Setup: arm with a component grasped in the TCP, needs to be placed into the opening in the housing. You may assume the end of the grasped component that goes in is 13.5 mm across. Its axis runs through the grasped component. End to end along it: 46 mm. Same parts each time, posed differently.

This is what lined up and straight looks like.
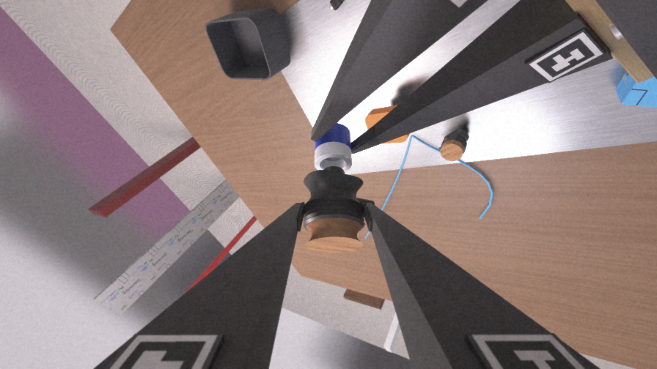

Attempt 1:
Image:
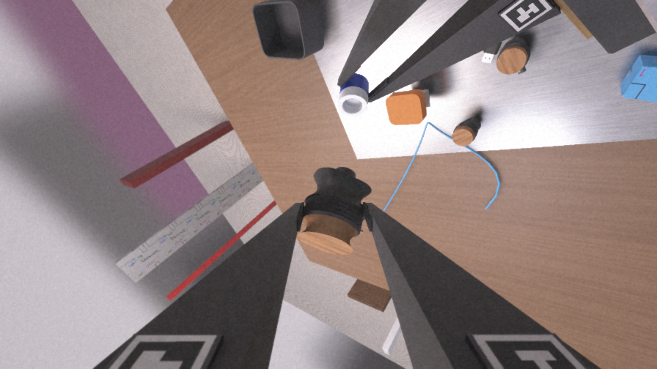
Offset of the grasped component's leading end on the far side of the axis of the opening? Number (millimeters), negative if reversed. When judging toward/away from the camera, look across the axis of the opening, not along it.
-12.7

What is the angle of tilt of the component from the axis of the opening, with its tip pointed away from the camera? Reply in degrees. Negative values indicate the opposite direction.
1

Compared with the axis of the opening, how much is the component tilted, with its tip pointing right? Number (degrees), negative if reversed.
8

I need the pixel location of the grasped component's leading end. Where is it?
[345, 173]

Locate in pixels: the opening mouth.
[352, 106]

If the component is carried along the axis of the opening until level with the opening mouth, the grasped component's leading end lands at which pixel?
[354, 93]

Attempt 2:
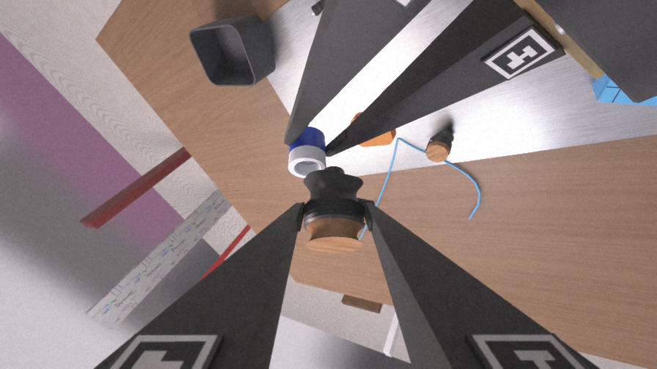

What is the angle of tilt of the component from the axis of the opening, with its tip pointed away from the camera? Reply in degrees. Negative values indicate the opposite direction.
-1

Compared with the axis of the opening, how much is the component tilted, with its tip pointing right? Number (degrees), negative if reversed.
2

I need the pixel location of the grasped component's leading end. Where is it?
[333, 171]

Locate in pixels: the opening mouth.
[307, 168]

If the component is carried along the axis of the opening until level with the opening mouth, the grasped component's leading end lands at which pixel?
[333, 168]

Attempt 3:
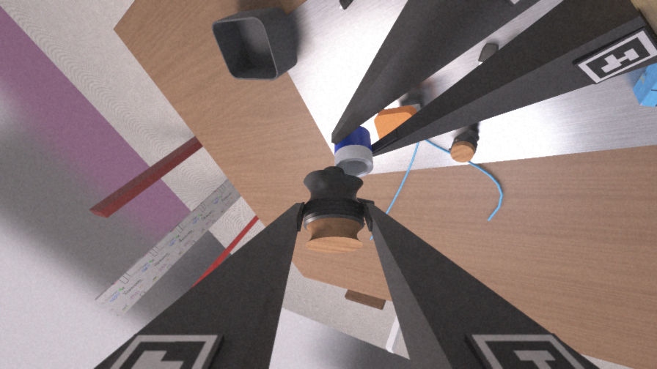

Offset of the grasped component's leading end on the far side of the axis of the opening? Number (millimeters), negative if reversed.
2.5

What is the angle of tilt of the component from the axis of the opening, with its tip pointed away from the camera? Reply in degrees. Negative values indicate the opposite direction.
0

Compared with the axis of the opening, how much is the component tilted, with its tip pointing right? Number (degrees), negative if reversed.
0

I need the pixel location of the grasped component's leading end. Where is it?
[333, 171]

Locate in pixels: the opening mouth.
[354, 168]

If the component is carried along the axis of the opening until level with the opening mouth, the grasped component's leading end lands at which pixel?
[333, 171]

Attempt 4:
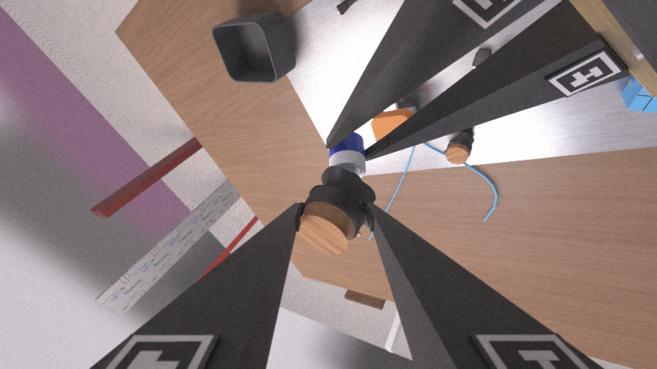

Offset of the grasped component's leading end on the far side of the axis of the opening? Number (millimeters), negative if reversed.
1.7

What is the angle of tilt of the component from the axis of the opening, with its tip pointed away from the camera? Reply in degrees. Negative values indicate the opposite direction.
19

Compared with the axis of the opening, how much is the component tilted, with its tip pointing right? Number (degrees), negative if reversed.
23

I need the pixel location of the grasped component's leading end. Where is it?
[352, 180]

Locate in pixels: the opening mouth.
[347, 172]

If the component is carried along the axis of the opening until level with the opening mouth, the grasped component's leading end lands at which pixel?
[352, 173]

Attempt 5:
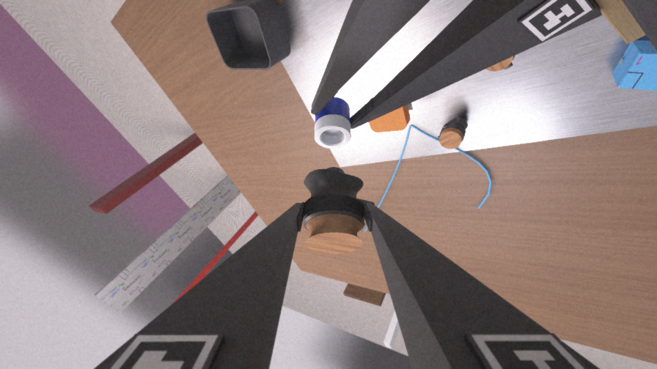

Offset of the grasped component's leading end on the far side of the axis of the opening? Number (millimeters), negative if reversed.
7.1

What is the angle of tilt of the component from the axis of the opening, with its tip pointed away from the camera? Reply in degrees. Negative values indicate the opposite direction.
5

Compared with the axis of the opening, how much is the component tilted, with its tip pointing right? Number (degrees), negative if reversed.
0

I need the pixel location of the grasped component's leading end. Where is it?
[333, 173]

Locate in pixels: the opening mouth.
[332, 138]

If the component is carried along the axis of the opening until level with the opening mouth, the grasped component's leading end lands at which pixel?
[333, 144]

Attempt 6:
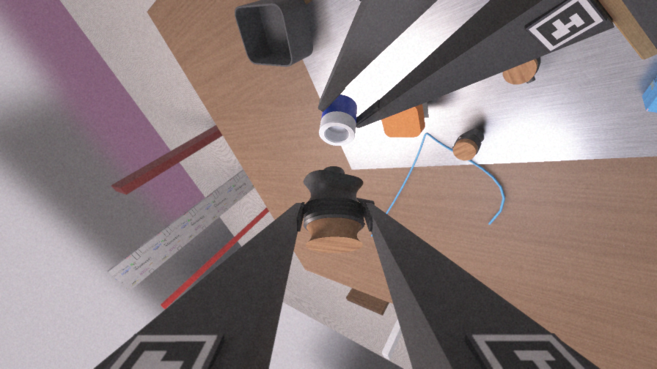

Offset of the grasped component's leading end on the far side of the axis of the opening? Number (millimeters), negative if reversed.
4.9

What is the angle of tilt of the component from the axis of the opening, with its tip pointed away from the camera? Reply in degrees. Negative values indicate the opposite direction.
0

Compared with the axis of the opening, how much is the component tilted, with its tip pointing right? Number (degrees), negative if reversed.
-6

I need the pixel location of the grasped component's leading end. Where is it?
[333, 171]

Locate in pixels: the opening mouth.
[337, 134]

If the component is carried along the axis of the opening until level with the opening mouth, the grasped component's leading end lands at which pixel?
[337, 139]

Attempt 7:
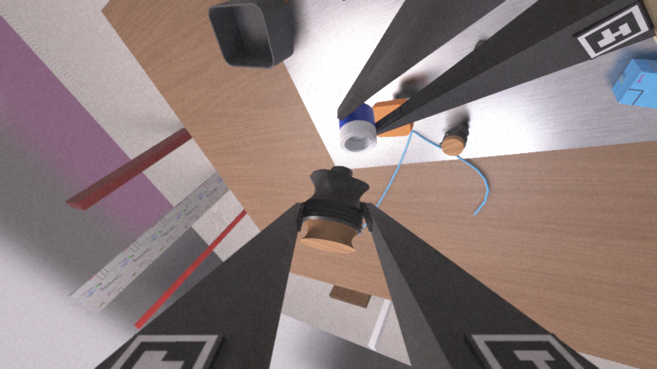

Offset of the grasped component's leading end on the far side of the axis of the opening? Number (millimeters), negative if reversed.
3.6

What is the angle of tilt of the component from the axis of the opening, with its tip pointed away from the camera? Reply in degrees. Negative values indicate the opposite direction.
-4

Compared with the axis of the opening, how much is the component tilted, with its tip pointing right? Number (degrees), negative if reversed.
11

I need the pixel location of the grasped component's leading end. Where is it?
[341, 170]

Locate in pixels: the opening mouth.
[358, 144]

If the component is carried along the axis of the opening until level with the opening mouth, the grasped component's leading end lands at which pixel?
[341, 148]
